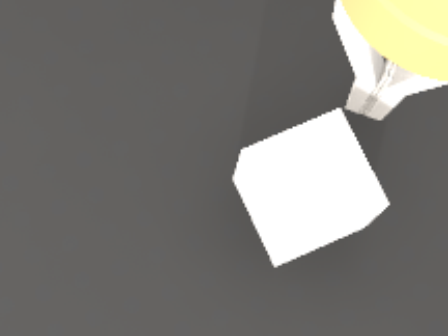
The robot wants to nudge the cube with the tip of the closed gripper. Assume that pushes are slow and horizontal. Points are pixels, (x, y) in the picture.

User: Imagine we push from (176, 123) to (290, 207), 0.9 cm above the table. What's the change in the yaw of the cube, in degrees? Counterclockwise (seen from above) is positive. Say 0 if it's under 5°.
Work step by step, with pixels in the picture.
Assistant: In the picture, it goes mostly right.
The center of mass is at (306, 190). Projected to the push's height, it's at (301, 197).
The push's line passes below the center of mass.
Pushing right, below the center of mass, turns it counterclockwise.
Answer: 38
